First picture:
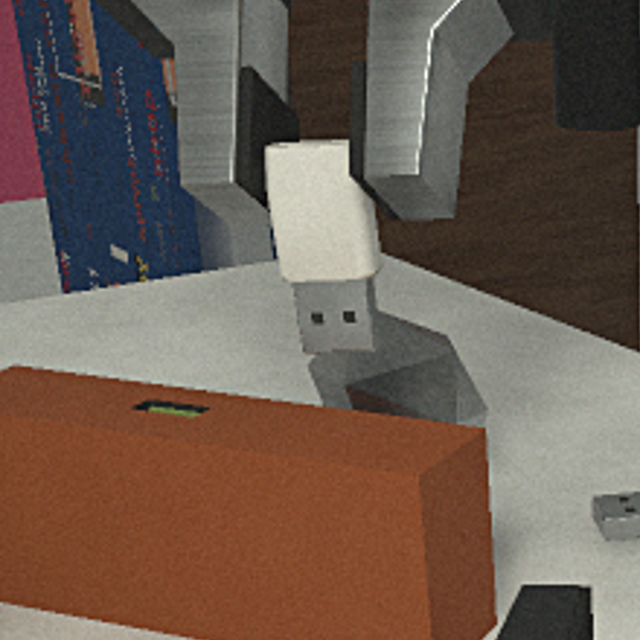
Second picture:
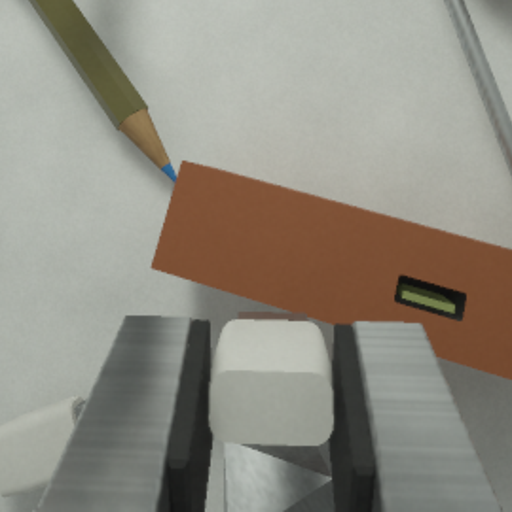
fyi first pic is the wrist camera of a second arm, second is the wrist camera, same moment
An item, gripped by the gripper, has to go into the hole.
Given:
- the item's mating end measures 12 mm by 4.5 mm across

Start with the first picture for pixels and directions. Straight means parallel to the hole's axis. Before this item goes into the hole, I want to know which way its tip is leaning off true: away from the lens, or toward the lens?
Toward the lens
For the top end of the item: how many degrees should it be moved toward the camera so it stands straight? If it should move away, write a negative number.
+4.2°
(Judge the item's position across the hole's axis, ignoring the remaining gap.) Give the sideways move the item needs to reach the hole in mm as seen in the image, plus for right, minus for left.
-28 mm
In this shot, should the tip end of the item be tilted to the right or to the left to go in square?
It should be tilted to the left.
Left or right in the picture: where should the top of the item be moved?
Right
